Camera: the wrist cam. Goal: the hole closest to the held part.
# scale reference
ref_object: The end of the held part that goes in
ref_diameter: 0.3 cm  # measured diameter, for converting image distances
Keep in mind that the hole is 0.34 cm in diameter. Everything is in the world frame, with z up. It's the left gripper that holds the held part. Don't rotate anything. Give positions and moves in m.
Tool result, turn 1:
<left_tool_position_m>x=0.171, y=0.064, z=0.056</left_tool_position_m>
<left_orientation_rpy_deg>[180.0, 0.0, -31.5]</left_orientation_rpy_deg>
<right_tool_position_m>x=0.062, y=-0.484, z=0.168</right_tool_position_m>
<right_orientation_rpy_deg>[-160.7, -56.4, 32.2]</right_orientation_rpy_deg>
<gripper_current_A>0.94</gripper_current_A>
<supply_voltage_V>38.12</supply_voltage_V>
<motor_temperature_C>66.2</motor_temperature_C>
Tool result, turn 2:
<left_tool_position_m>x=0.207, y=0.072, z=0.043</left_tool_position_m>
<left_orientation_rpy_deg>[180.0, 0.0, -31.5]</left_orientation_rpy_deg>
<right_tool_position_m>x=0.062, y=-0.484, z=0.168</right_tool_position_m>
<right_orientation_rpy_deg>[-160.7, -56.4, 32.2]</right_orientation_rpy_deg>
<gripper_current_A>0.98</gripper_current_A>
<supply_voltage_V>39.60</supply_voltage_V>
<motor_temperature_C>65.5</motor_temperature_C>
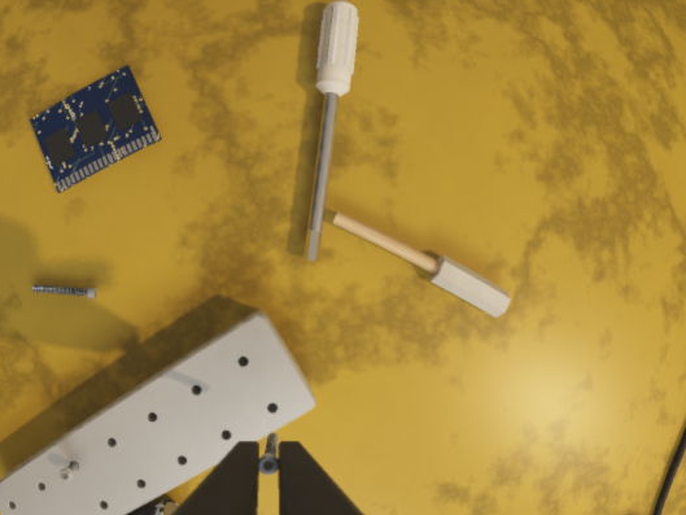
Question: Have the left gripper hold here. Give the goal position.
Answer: x=0.207, y=0.072, z=0.043
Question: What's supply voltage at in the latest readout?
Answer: 39.60 V
